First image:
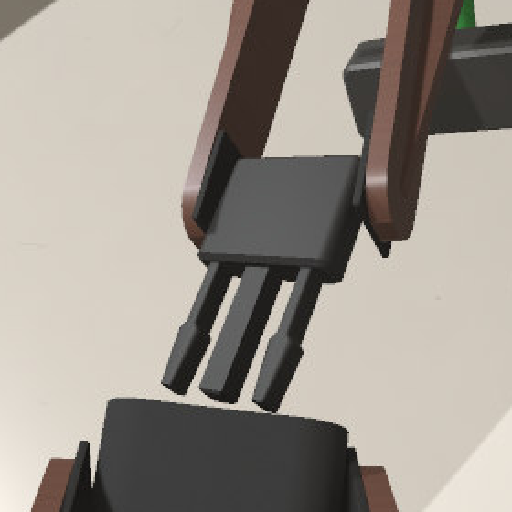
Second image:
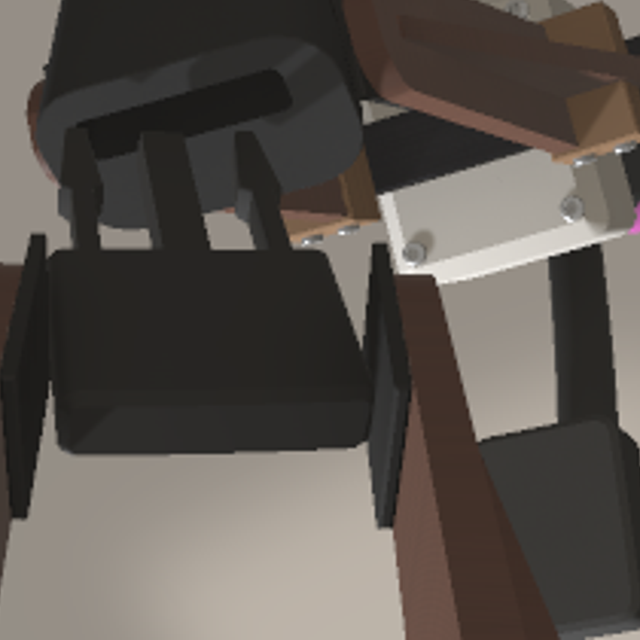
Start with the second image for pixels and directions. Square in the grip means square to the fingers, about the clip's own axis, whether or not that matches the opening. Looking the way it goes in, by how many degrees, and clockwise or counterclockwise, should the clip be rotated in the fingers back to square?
It should be rotated 5° counterclockwise back to square.

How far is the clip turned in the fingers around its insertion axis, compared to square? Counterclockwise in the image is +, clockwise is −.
-5°

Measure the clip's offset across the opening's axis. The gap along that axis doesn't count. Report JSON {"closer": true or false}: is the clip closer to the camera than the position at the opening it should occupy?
{"closer": false}

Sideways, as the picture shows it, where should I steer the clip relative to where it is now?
Further right

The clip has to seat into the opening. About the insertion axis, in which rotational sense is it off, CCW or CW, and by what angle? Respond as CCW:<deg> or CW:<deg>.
CW:28

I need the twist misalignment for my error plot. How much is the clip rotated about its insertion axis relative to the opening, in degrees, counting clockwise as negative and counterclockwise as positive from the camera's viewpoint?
-28°

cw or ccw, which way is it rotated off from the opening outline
cw

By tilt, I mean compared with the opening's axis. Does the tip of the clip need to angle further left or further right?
Further right

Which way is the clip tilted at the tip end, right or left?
Left

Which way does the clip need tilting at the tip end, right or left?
Right

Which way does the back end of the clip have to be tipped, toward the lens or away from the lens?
Away from the lens

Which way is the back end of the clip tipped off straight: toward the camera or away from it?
The back end is tipped toward the camera.

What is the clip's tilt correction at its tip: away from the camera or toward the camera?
The tip needs 9° toward the camera.
